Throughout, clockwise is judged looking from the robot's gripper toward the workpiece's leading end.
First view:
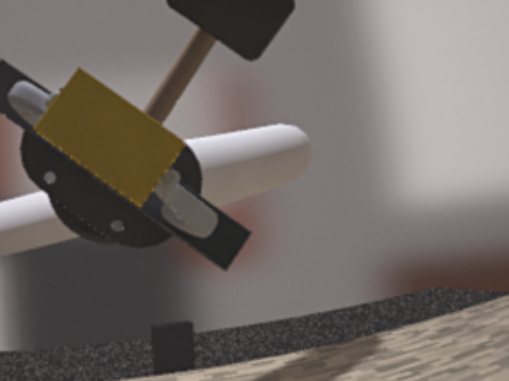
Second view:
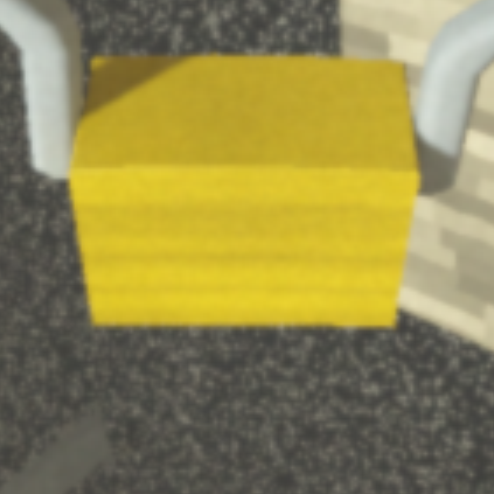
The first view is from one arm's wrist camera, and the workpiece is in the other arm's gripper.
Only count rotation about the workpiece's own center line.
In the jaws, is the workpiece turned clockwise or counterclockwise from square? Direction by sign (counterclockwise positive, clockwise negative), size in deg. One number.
1
